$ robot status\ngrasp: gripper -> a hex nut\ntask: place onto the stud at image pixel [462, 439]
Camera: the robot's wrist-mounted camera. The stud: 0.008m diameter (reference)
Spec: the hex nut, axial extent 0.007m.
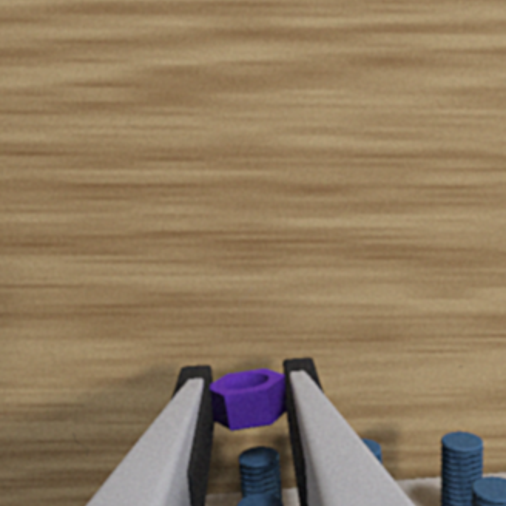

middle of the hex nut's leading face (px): [251, 415]
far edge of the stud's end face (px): [458, 431]
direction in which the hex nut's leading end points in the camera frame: [0.14, 0.97, 0.21]
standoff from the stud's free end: 7.9 mm
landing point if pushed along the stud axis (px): [254, 454]
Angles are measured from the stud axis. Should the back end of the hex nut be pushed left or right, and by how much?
Right, 5°
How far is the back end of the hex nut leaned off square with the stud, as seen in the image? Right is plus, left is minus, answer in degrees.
-5°
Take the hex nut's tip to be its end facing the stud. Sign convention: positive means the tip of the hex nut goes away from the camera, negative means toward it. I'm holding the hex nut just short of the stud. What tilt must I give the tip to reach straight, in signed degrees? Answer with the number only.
3
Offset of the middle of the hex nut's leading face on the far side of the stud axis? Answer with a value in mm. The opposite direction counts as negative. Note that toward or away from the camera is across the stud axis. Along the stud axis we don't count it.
-5.6
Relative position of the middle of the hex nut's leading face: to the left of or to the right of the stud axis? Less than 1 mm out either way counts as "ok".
left
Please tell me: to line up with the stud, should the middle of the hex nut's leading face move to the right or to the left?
right
